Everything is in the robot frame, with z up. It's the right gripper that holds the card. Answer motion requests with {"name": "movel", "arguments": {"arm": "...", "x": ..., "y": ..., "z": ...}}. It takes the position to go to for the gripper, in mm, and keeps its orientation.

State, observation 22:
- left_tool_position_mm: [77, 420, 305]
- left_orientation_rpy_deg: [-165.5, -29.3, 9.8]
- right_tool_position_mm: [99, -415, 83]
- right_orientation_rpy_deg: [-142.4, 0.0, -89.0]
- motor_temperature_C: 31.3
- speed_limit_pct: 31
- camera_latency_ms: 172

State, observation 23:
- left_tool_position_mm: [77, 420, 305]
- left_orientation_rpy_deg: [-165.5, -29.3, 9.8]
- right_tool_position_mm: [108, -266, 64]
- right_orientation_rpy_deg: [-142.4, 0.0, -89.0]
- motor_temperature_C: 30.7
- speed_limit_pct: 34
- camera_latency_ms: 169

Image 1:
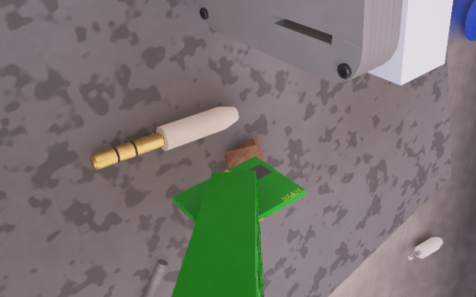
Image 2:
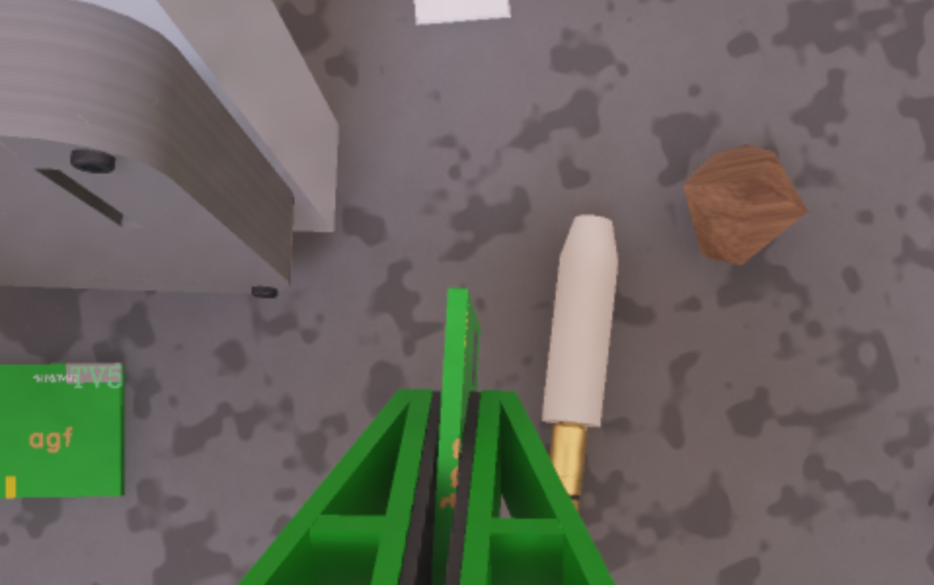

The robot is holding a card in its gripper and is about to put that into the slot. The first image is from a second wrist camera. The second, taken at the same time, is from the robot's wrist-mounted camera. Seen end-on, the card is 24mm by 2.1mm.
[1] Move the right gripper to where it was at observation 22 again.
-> {"name": "movel", "arguments": {"arm": "right", "x": 99, "y": -415, "z": 83}}

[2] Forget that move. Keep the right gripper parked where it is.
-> {"name": "movel", "arguments": {"arm": "right", "x": 108, "y": -266, "z": 64}}
